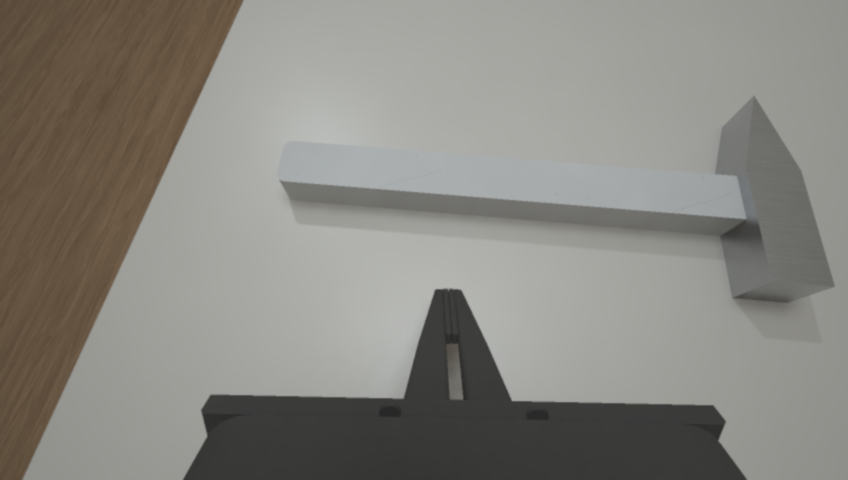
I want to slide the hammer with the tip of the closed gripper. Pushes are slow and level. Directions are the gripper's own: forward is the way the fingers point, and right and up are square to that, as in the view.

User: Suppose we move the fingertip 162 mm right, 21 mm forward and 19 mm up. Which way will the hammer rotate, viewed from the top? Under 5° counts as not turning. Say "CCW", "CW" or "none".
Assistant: CCW
